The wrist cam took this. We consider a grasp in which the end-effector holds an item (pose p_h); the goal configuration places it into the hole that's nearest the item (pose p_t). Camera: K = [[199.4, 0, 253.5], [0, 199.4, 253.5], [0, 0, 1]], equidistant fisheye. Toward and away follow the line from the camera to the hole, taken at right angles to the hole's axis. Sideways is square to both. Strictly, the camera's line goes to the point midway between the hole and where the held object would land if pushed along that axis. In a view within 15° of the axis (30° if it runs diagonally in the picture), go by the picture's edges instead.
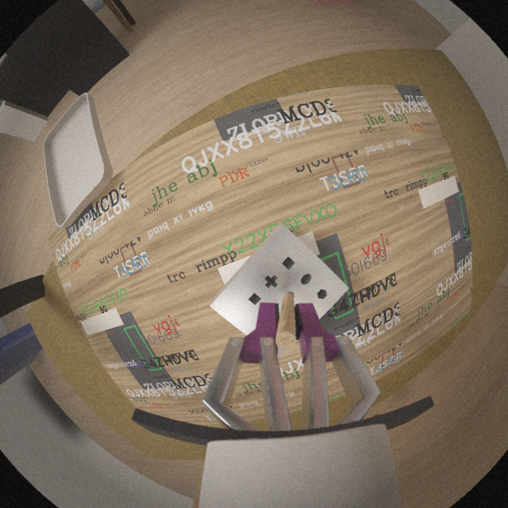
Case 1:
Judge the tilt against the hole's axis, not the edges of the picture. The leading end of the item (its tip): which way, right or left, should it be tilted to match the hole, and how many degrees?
Left, 6°
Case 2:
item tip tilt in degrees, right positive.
6
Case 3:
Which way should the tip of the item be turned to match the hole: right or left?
Left
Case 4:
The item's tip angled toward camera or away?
away
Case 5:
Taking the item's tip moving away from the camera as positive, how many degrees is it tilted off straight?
9°
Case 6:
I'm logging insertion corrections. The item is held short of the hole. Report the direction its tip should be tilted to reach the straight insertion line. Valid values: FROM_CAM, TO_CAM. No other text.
TO_CAM
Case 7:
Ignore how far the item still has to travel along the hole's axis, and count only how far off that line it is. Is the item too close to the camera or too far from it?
Too close
